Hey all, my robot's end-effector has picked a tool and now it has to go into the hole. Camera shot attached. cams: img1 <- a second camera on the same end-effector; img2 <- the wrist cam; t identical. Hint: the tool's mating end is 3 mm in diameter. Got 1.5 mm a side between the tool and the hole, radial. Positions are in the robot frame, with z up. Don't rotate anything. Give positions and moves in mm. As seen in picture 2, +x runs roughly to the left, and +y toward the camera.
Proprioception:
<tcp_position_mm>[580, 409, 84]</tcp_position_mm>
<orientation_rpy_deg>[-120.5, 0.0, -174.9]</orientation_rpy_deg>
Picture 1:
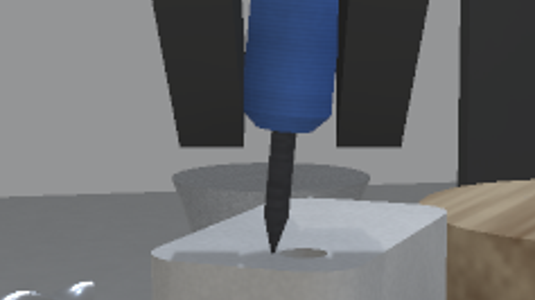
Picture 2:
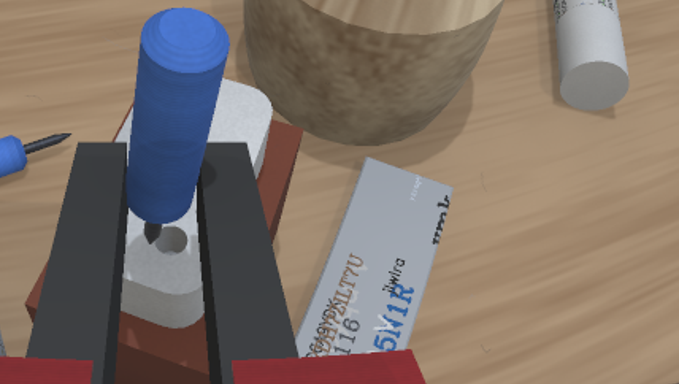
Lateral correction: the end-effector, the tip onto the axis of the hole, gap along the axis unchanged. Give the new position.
[576, 408, 84]
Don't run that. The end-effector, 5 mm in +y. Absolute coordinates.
[580, 414, 84]
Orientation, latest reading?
[-120.5, 0.0, -174.9]
